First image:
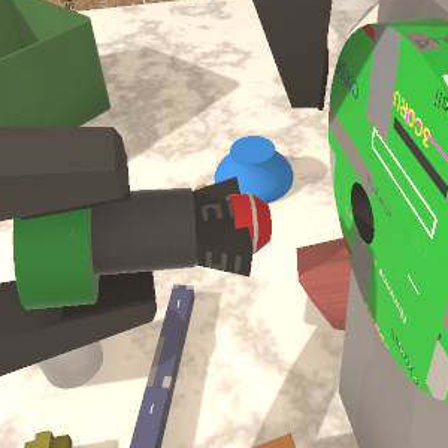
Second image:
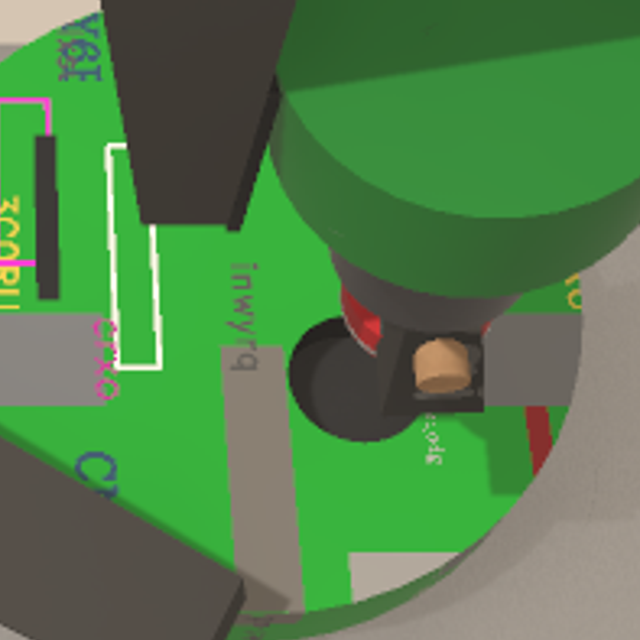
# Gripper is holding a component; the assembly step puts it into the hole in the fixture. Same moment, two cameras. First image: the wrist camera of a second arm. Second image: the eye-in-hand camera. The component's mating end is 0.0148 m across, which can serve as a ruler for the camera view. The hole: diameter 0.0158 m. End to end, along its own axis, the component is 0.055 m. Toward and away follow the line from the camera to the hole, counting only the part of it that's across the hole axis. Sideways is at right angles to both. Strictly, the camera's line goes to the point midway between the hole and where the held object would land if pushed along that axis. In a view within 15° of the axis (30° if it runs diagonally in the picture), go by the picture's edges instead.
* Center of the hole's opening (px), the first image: (362,213)
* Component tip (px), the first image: (267,222)
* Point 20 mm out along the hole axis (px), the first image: (285,228)
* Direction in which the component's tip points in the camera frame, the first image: [0.97, -0.03, 0.25]
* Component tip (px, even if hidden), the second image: (412,314)
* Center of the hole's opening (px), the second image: (358,377)
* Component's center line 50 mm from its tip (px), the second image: (481,57)
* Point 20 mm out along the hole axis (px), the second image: (397,300)
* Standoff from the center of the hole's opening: 24 mm
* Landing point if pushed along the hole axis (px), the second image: (363,405)
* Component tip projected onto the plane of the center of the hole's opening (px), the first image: (357,204)
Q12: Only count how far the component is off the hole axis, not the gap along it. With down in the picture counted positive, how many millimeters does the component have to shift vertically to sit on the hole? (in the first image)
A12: 2 mm
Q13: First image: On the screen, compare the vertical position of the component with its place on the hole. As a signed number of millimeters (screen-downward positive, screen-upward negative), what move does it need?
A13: +2 mm
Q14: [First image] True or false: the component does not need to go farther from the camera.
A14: True
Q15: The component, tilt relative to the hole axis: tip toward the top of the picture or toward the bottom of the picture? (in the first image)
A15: Down
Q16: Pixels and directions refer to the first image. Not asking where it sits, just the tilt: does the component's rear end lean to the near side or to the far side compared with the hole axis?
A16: Near side
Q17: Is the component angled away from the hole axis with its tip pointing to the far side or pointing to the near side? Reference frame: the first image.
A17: Far side
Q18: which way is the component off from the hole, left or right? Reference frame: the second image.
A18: right
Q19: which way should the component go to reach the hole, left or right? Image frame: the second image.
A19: left
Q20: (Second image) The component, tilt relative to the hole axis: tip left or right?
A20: Right
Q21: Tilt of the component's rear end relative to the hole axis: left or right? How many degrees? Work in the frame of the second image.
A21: Left, 5°
